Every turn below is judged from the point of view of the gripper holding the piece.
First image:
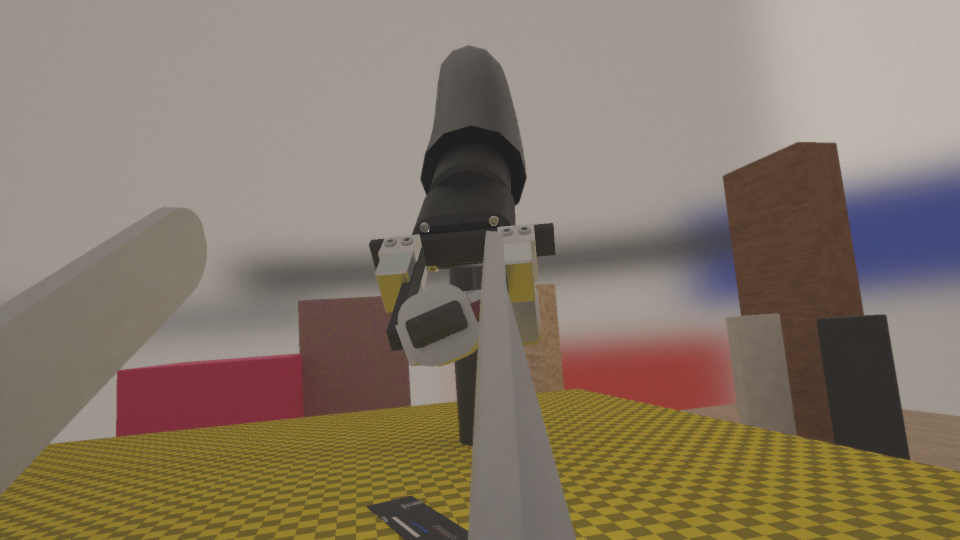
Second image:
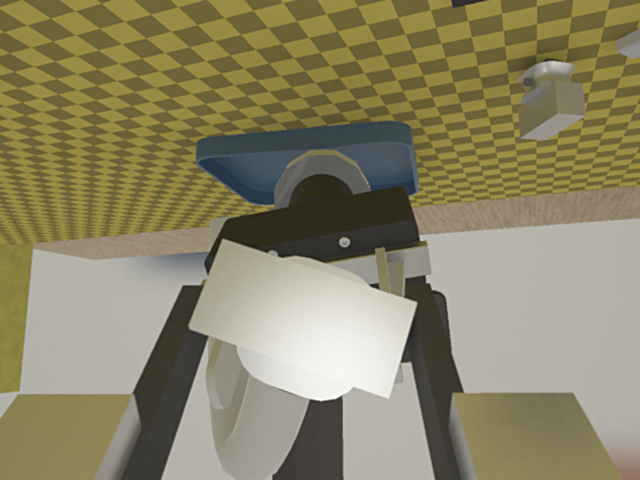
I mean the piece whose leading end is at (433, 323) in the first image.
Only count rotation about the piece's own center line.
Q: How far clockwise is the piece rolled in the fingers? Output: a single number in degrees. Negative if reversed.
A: 19
